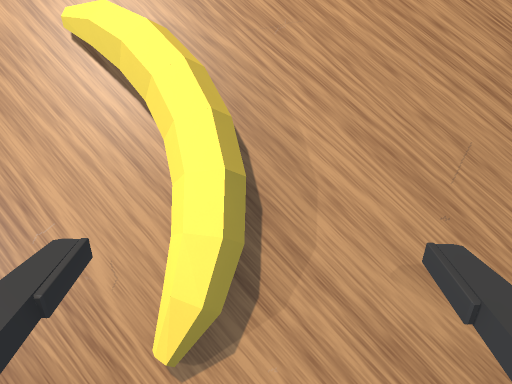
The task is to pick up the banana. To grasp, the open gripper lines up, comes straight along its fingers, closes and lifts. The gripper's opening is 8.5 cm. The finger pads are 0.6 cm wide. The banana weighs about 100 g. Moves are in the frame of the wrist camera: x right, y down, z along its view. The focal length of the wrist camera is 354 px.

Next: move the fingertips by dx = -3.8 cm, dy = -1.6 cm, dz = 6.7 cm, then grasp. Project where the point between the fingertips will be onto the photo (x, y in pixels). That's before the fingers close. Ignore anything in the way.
[171, 190]

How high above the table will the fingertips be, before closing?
1.2 cm

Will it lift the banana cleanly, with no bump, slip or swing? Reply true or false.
true
